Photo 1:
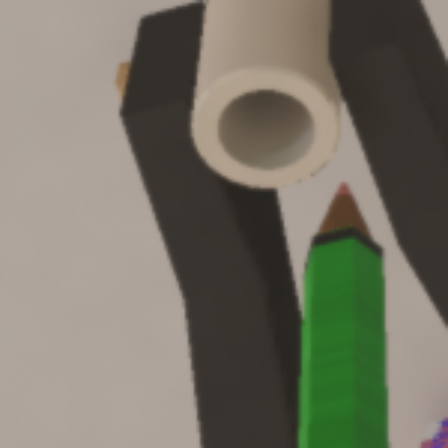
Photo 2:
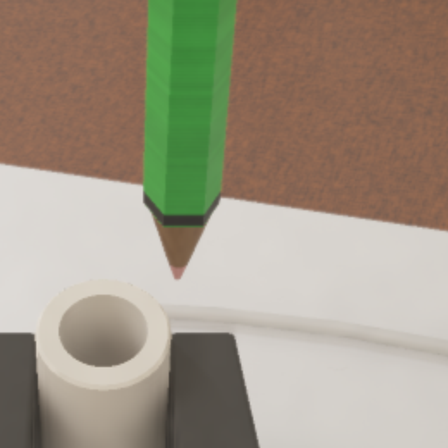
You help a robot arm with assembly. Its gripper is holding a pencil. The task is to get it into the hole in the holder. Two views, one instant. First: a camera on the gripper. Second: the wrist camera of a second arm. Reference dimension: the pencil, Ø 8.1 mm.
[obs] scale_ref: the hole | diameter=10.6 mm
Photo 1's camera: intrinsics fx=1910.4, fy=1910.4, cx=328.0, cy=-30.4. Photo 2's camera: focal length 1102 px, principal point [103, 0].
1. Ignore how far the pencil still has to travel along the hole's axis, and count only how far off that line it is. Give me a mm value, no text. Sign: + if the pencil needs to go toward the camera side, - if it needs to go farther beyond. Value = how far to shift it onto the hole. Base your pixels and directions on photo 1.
-1.2
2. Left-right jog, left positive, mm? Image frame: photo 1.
8.3 mm
